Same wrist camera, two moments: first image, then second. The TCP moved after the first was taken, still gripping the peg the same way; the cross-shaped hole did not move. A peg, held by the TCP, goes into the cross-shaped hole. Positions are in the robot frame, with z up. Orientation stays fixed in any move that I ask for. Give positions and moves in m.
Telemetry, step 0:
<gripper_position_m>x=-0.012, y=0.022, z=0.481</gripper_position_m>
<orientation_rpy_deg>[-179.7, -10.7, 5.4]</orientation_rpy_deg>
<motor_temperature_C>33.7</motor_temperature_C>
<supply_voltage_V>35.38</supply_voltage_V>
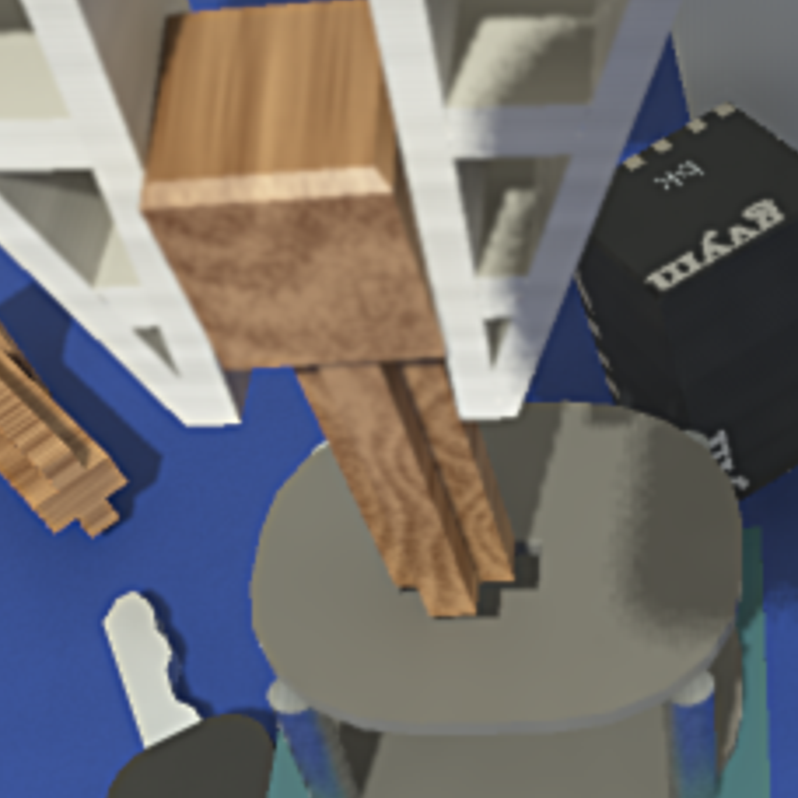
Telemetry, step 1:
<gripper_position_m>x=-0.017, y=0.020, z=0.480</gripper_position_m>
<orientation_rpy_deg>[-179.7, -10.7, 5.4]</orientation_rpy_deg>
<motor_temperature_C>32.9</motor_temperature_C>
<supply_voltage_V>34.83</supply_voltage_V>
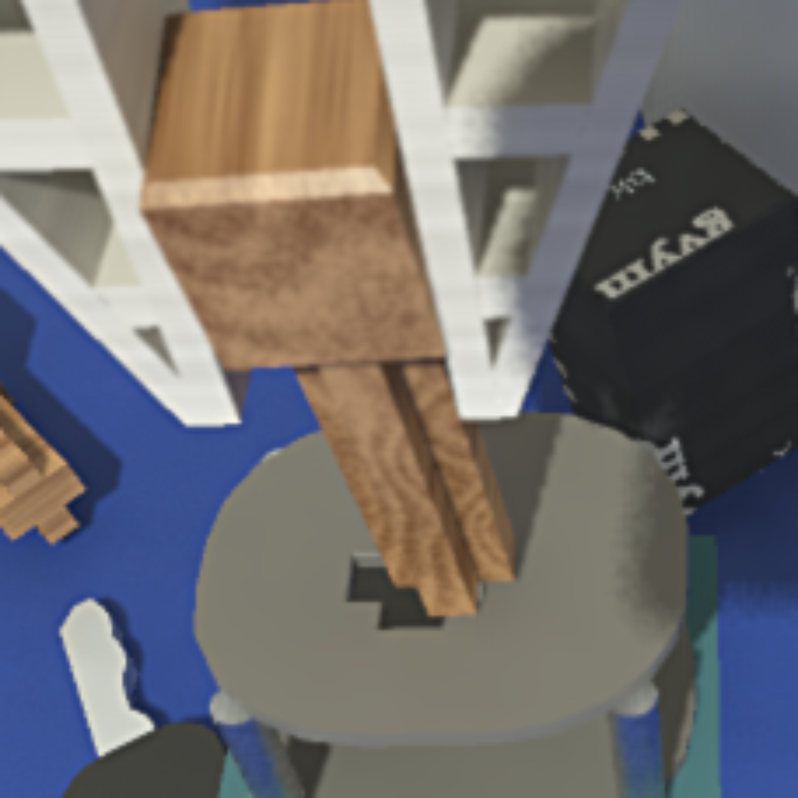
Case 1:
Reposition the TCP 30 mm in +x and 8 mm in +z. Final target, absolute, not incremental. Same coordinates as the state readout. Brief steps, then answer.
Now at x=-0.017, y=0.020, z=0.480
Move by x=0.030, y=0.000, z=0.008
x: -0.017 + 0.030 = 0.013
y: 0.020 + 0.000 = 0.020
z: 0.480 + 0.008 = 0.488
So: x=0.013, y=0.020, z=0.488
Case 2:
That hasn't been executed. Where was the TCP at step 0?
x=-0.012, y=0.022, z=0.481
